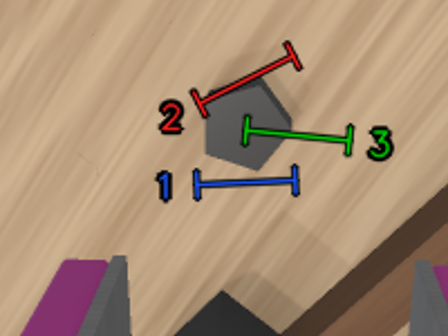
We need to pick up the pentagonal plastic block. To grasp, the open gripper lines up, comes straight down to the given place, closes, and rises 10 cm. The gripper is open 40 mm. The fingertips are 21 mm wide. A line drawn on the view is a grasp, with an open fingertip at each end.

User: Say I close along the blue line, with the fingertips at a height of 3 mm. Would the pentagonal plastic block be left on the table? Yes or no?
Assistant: Yes
